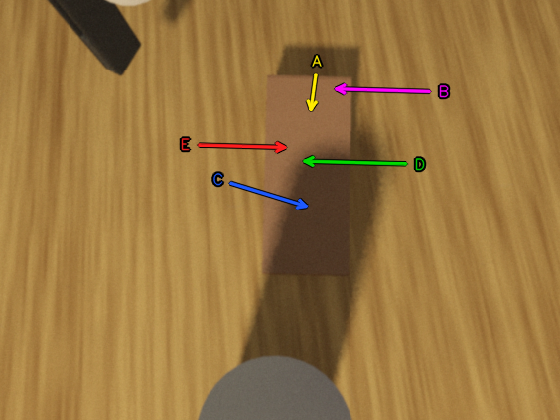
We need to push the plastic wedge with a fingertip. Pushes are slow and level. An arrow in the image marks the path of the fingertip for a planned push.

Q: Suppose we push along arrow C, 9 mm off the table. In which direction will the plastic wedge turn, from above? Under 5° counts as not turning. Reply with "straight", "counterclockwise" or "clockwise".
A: counterclockwise

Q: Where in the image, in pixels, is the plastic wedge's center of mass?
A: [306, 155]

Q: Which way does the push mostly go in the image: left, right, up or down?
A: right

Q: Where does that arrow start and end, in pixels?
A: From [230, 183] to [306, 206]
